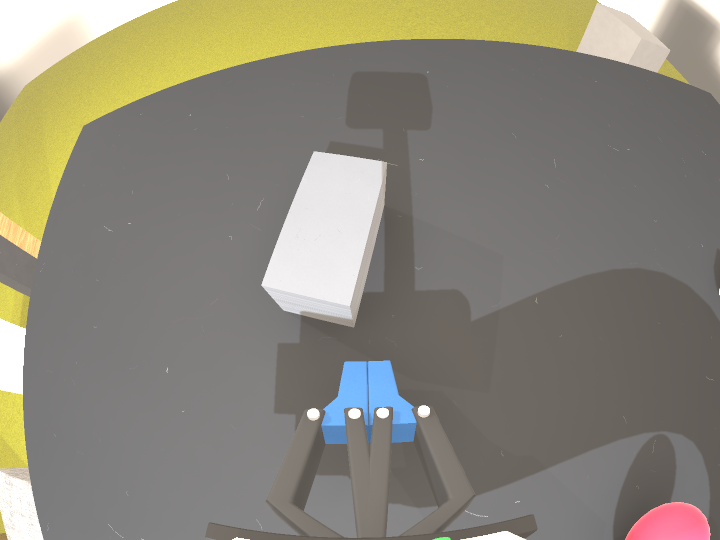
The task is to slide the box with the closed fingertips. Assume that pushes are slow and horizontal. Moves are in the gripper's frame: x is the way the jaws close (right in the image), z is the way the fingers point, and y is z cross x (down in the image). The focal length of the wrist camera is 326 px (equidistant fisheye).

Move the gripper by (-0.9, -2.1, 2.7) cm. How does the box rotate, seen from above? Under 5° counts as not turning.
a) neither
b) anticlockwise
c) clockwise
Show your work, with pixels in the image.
The push goes from (367, 372) to (346, 299).
In the image, it goes mostly up.
The center of mass is at (333, 237). Projected to the push's height, it's at (334, 246).
The push's line passes through the center of mass.
Pushing up, through the center of mass, slides it with almost no turn.
Answer: a
